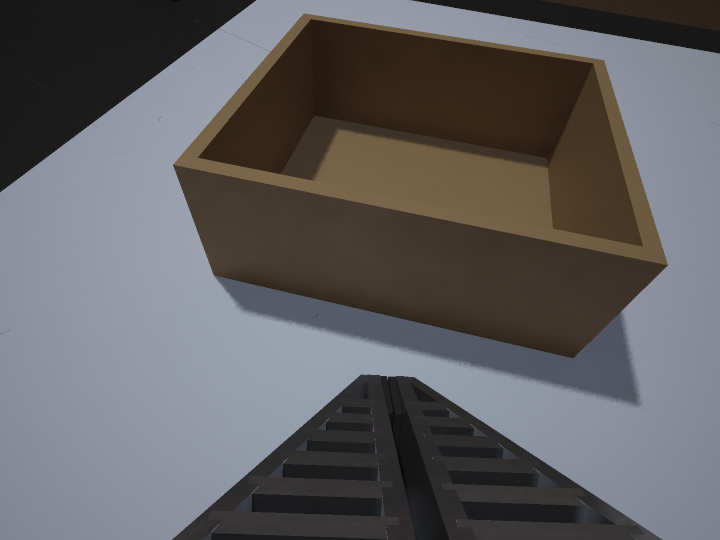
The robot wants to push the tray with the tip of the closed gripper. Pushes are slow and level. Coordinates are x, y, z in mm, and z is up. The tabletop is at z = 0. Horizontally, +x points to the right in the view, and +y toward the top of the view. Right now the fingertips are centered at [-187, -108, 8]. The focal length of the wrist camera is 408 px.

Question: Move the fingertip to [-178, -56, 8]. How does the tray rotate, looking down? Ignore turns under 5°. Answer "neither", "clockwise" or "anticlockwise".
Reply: neither
